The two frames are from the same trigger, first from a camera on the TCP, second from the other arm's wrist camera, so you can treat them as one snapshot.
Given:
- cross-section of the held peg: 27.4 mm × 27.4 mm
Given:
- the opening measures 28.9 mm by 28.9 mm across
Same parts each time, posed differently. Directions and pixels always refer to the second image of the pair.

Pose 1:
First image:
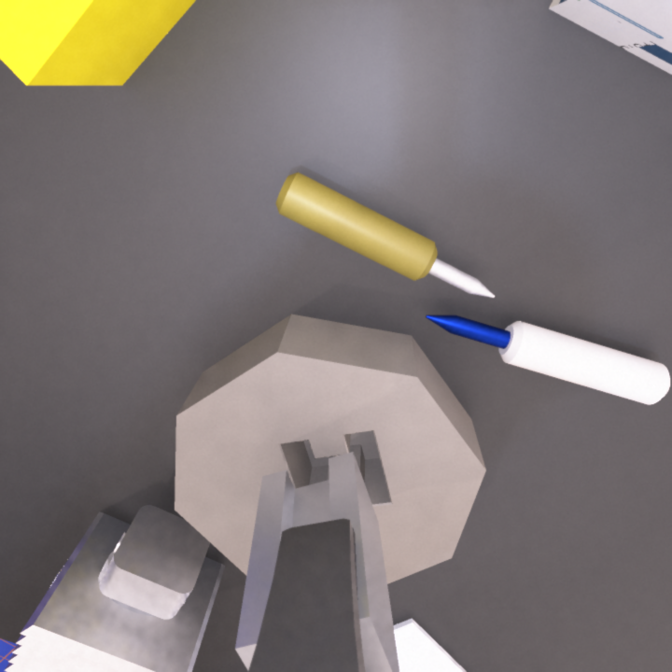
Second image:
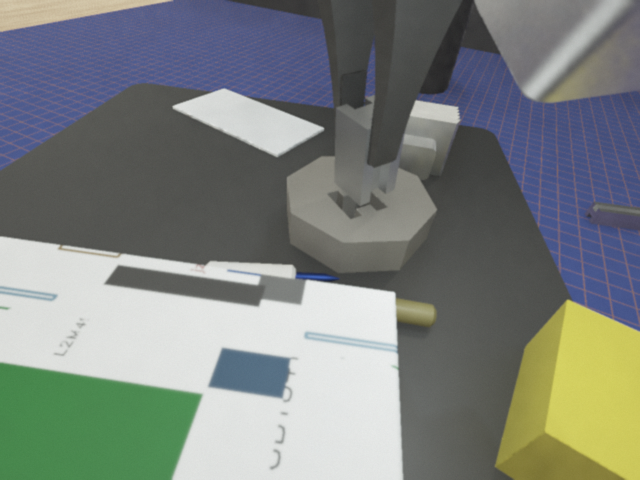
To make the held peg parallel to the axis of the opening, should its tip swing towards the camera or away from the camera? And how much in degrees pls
towards, 5°
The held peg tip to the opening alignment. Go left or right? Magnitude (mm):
left, 2.8 mm
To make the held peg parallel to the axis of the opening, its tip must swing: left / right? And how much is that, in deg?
left, 4°
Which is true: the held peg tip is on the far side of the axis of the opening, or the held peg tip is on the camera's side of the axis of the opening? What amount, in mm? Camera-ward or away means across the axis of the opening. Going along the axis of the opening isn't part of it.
far side, 2.7 mm
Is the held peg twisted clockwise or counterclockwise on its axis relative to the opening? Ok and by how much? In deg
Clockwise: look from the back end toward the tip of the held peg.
counterclockwise, 4°
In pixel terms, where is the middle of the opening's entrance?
x=356, y=199

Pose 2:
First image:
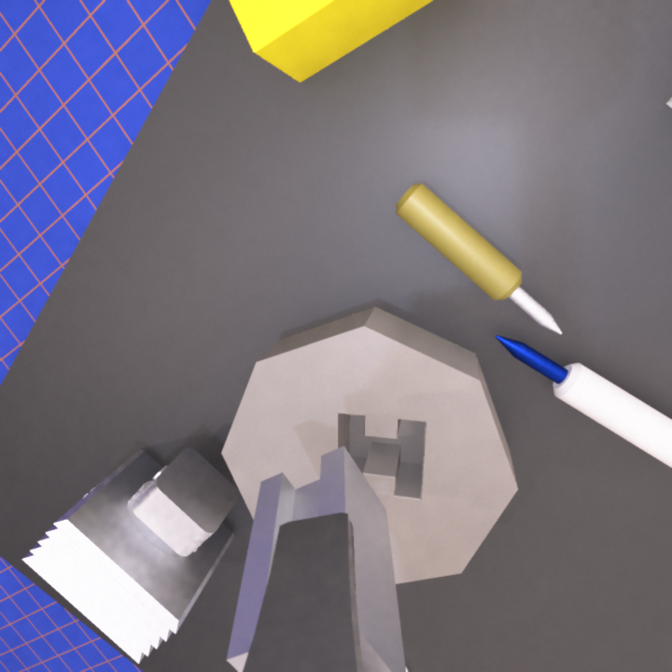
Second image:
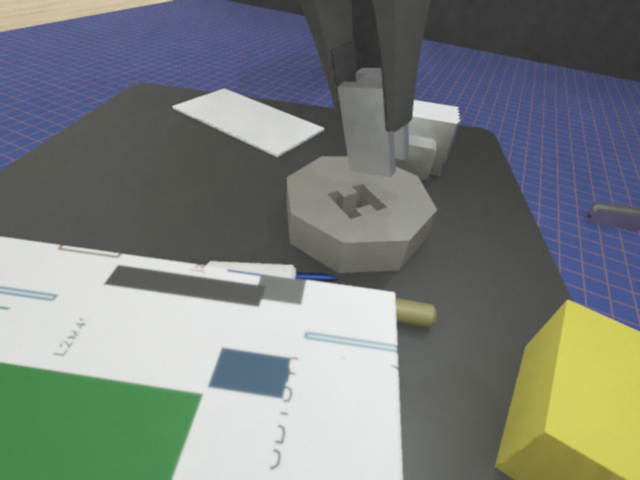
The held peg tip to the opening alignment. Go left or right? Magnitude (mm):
left, 9.5 mm
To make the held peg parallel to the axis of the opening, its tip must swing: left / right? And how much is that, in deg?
left, 15°
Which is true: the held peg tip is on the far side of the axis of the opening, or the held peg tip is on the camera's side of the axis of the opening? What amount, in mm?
far side, 8.9 mm
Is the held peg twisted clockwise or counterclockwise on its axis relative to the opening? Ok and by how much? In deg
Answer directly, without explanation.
counterclockwise, 28°
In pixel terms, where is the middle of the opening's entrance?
x=356, y=199

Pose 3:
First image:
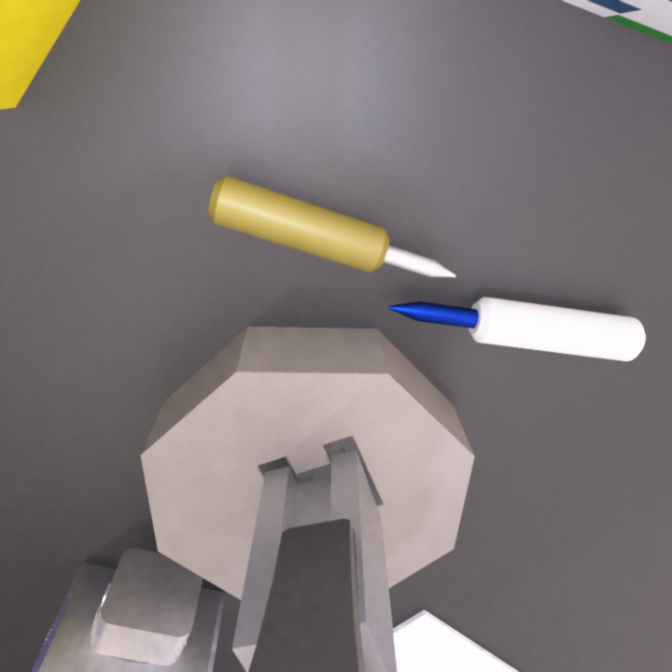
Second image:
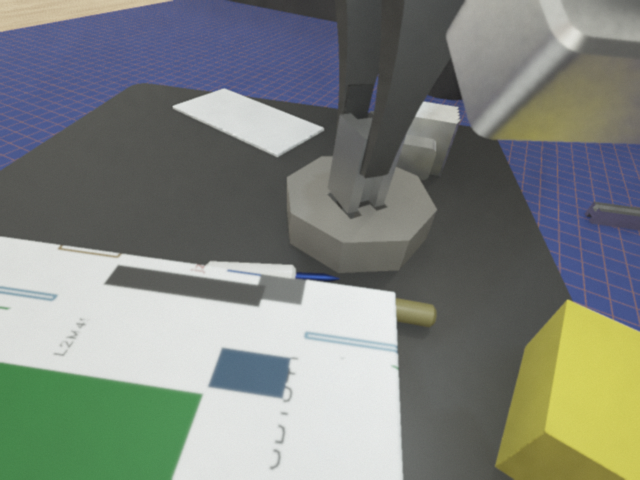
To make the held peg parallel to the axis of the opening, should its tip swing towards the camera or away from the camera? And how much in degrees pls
towards, 1°
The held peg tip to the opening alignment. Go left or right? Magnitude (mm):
right, 1.5 mm
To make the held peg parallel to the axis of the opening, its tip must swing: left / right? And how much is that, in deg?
right, 3°
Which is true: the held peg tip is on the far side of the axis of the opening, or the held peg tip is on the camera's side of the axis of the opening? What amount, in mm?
far side, 2.0 mm
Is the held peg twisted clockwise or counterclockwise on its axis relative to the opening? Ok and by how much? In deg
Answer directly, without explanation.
clockwise, 3°
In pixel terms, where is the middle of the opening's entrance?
x=356, y=199
